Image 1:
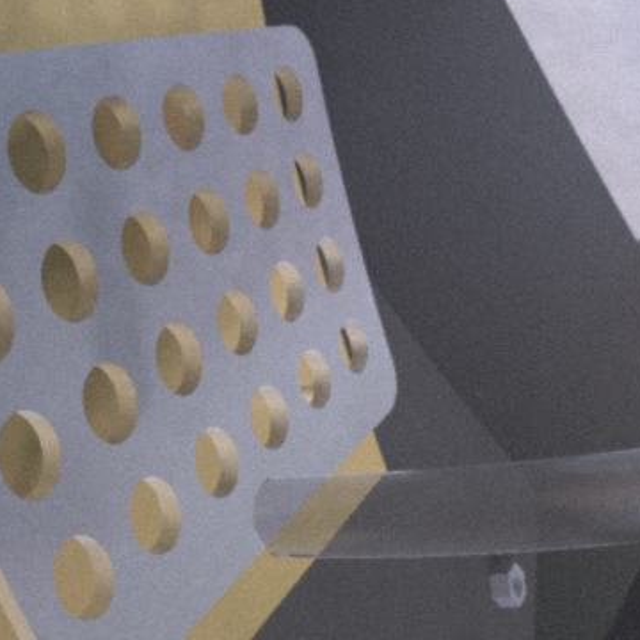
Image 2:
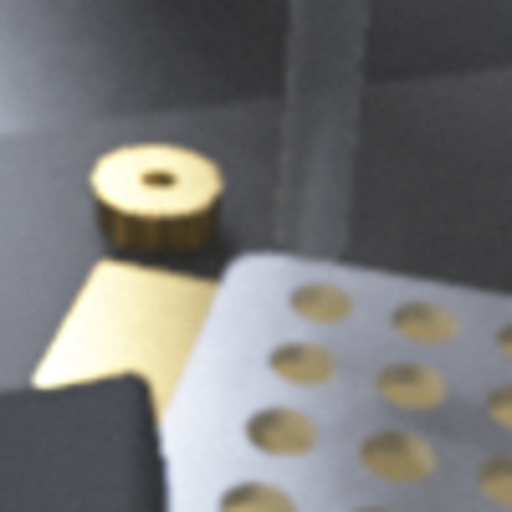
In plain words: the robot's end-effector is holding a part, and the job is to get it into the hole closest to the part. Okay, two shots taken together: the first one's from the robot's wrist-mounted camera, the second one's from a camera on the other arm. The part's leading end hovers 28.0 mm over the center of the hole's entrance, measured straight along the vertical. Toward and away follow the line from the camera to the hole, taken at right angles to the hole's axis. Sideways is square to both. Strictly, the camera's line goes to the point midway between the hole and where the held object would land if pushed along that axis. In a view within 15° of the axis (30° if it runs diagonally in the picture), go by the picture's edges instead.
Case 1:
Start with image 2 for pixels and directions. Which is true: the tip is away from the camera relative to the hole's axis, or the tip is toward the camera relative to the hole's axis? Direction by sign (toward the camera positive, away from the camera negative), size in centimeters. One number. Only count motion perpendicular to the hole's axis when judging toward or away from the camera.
0.0
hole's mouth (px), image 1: x=155, y=515
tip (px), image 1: x=274, y=517
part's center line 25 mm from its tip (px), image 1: x=401, y=514
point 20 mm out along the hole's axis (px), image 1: x=237, y=517
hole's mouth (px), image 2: x=302, y=363
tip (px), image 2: x=311, y=246
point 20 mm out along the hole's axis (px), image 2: x=308, y=280
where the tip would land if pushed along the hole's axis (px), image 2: x=302, y=363
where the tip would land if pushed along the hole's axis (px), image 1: x=156, y=515
